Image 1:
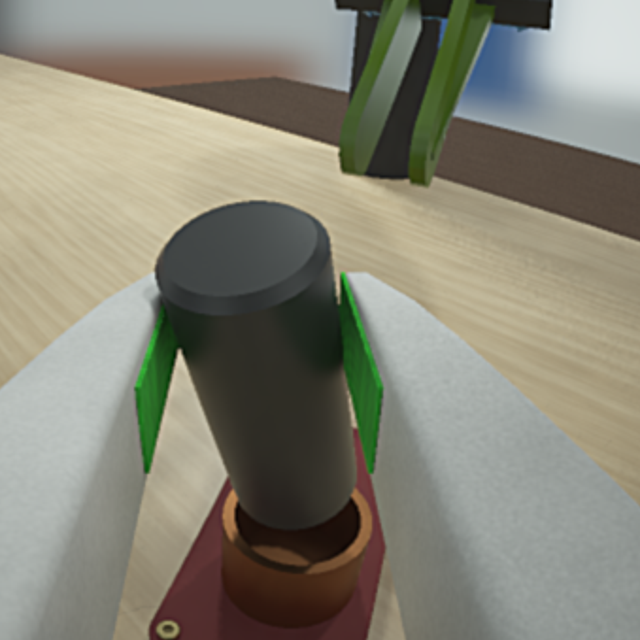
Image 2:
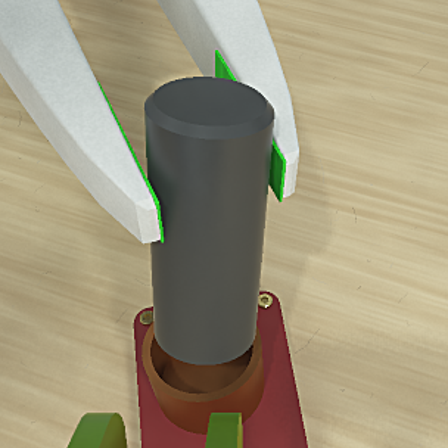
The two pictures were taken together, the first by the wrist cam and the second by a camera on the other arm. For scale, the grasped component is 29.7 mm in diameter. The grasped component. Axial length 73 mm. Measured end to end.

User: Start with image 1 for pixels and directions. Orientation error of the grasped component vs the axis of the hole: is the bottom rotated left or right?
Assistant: Right
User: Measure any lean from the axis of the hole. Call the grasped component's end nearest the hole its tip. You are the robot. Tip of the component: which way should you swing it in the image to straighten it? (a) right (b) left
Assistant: b
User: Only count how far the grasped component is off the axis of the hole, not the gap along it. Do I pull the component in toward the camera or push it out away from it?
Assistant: Pull it in toward the camera, 2.2 mm.
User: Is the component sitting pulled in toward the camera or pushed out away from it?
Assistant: Pushed out away from the camera, 2.2 mm.
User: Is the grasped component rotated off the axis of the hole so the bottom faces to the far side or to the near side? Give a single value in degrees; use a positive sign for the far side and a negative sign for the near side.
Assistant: 15
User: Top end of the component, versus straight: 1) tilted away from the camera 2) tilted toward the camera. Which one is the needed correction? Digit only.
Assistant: 1
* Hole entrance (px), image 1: [298, 516]
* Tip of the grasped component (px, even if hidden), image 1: [295, 480]
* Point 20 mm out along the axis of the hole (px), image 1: [306, 460]
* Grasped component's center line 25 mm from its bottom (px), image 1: [281, 420]
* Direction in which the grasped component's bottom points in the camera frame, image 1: [0.17, 0.85, 0.50]
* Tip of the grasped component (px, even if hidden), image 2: [205, 334]
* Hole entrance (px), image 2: [201, 347]
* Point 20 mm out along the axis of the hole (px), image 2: [194, 313]
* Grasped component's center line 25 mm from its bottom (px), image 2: [206, 267]
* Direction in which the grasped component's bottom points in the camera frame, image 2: [-0.10, 0.74, 0.67]
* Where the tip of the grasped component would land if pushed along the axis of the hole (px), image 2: [209, 351]
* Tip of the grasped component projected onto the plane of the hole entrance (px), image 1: [292, 509]
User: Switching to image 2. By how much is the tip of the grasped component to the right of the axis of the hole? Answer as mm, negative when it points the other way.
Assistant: 1.9
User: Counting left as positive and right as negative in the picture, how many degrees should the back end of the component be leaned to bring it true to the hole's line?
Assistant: 10°
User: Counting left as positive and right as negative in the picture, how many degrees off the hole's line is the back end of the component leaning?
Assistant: -10°
